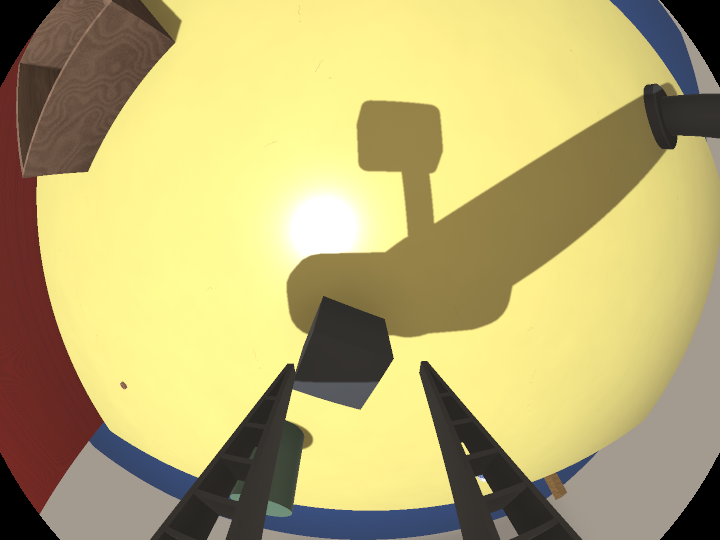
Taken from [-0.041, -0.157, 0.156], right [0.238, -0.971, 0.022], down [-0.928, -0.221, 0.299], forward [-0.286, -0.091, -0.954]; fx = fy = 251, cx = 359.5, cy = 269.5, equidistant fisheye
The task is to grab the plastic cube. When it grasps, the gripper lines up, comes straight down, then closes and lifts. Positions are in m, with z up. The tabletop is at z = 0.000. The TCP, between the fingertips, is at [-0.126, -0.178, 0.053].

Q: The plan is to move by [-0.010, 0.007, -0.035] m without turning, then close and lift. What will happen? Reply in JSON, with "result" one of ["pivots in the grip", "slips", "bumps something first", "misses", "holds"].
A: {"result": "holds"}

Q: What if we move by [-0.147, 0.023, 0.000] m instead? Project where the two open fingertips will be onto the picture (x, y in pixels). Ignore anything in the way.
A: [259, 472] and [331, 479]

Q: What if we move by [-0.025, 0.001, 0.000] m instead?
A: [288, 398] and [402, 398]

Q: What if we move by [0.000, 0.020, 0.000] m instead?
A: [259, 360] and [384, 362]

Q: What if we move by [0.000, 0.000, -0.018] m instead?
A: [300, 350] and [413, 348]
